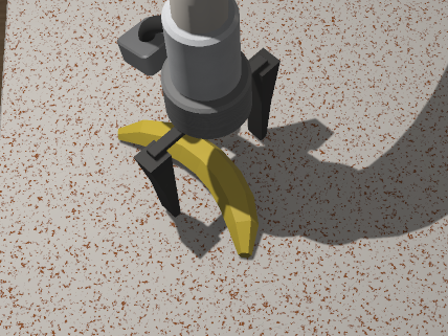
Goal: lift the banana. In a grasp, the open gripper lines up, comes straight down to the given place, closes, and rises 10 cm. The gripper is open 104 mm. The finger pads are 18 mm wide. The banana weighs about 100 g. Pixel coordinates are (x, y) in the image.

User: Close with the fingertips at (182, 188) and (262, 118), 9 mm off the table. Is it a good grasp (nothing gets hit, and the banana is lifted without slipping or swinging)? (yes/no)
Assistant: yes
